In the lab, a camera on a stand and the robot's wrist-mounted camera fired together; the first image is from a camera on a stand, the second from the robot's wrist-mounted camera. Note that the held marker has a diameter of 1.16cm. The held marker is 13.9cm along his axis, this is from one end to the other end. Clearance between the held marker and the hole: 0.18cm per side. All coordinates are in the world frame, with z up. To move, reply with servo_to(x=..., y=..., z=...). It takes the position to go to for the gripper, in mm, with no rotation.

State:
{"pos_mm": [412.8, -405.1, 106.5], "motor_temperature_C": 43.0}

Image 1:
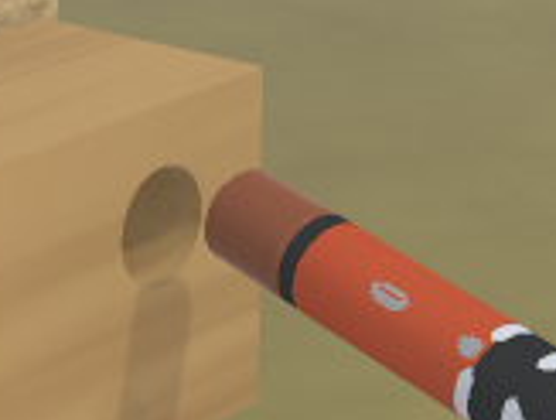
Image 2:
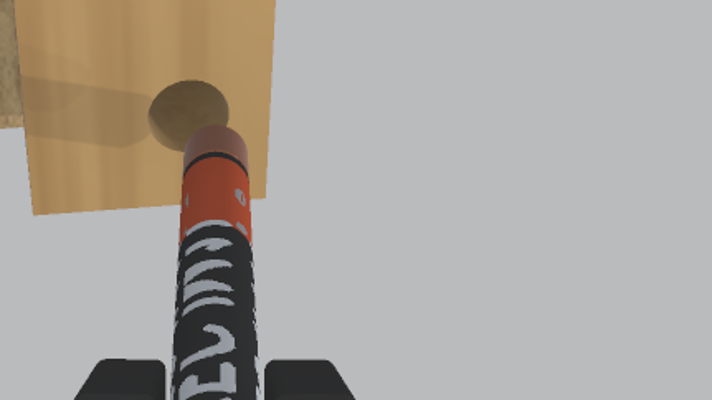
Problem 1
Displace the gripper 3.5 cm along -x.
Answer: servo_to(x=377.8, y=-405.1, z=106.5)
